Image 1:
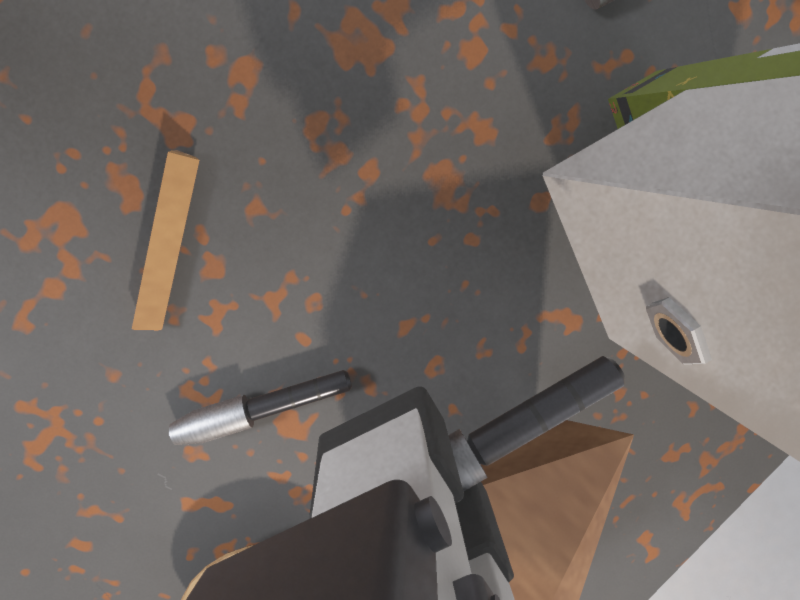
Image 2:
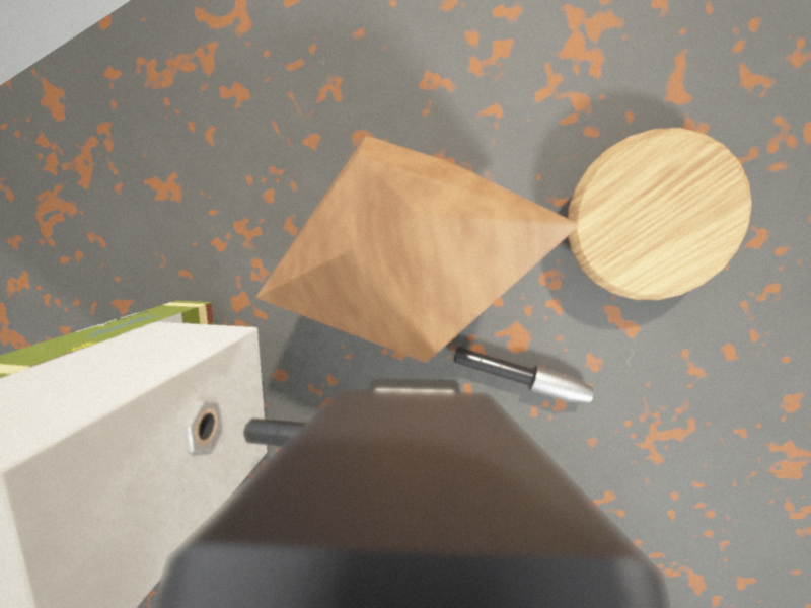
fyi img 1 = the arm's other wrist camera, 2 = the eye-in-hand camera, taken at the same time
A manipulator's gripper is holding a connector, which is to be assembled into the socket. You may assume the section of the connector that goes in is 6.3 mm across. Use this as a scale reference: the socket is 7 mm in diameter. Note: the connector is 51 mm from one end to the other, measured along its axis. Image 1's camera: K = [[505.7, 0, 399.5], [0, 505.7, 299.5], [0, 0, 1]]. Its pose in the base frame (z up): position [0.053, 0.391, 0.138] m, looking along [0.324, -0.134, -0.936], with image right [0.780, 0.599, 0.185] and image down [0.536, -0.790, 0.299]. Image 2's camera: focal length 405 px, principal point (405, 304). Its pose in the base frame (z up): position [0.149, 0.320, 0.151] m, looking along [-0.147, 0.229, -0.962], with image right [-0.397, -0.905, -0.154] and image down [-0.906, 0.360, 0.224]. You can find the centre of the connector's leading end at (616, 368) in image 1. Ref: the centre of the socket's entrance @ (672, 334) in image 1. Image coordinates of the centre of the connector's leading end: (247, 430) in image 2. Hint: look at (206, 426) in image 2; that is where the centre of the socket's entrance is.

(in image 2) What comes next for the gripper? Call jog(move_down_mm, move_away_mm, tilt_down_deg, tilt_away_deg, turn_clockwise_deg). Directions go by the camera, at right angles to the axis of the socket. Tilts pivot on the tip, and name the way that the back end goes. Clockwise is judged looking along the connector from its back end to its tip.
jog(0.0, 0.2, 0, 0, 0)
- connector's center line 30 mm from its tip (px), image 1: (473, 452)
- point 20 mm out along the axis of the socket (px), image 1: (577, 390)
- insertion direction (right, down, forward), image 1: [0.87, -0.50, 0.01]
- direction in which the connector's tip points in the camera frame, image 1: [0.86, -0.50, 0.01]
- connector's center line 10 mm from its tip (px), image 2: (284, 433)
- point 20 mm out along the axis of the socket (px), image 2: (277, 433)
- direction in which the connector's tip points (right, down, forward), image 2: [-0.99, -0.04, 0.15]
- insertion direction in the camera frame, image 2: [-0.99, -0.04, 0.15]
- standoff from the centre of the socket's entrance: 11.8 mm
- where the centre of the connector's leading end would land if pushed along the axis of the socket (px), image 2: (206, 426)
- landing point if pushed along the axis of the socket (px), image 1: (673, 335)
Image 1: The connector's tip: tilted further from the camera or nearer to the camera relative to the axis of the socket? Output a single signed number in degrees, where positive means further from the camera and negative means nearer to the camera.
0
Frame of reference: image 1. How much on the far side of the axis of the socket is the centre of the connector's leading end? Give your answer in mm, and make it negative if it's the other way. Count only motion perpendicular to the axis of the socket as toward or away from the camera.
0.0
